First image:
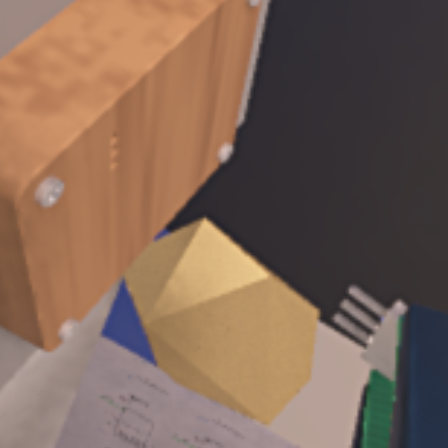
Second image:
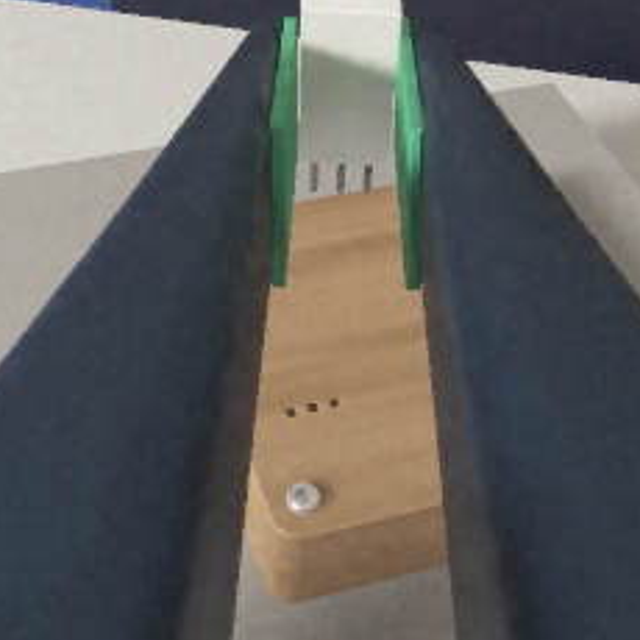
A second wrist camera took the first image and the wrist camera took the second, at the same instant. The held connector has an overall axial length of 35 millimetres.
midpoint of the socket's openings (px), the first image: (114, 151)
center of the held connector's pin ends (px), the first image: (343, 302)
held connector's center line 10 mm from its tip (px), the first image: (389, 337)
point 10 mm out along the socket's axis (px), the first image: (168, 184)
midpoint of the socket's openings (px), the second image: (314, 406)
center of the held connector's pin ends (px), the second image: (340, 189)
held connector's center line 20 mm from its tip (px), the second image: (346, 85)
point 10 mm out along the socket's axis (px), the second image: (318, 360)
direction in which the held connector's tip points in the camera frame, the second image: [0.01, 0.72, 0.69]
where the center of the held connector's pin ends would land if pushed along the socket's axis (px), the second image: (319, 417)
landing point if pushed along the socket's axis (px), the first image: (105, 159)
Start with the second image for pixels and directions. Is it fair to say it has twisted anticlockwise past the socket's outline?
No
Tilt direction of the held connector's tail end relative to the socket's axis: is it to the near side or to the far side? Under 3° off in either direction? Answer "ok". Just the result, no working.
near side
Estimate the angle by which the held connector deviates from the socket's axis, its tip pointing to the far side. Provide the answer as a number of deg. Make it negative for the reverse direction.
11
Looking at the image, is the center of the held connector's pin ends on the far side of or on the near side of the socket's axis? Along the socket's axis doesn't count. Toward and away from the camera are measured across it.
near side
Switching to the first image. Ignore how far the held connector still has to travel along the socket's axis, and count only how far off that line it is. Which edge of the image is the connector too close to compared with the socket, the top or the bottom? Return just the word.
bottom
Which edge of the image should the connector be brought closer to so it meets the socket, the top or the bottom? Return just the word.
top
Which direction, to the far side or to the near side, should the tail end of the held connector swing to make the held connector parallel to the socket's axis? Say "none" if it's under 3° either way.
far side
